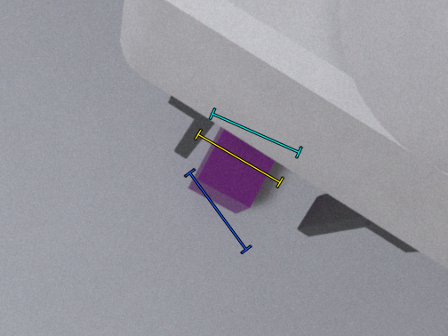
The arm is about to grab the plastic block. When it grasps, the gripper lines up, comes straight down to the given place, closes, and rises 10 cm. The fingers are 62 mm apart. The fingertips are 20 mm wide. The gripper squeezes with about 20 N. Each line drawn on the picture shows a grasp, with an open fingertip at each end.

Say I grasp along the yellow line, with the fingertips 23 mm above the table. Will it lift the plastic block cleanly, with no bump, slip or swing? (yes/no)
yes
